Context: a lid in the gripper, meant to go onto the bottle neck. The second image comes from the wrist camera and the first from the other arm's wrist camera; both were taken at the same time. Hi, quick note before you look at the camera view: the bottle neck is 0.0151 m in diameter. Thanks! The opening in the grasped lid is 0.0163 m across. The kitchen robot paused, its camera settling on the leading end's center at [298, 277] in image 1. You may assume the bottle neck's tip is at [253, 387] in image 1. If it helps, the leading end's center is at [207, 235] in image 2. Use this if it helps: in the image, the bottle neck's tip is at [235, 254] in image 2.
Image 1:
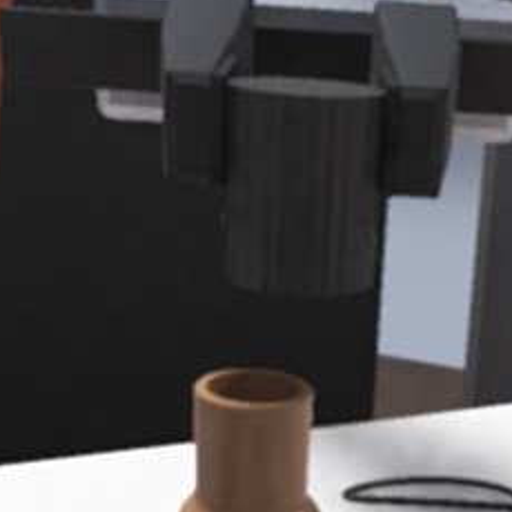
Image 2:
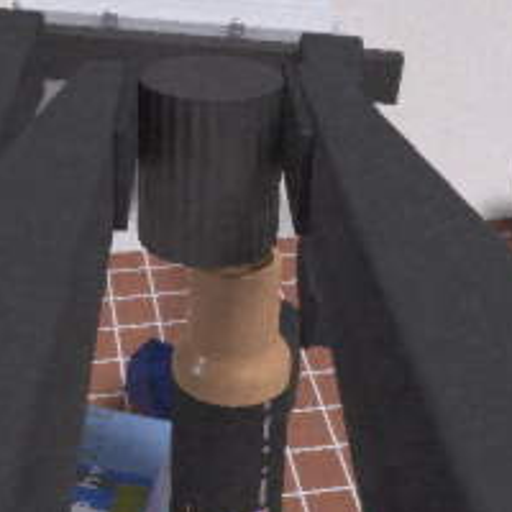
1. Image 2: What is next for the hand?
Move the lid 0.4 cm right and 1.5 cm away from the camera. Then guide it straight on.
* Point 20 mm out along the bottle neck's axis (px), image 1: [258, 229]
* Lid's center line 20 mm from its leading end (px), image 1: [305, 121]
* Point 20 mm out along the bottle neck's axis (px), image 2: [240, 139]
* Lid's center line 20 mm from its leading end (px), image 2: [211, 104]
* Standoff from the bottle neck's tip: 1.1 cm
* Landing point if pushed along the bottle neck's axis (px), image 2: [205, 301]
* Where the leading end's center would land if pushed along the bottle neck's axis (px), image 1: [295, 354]
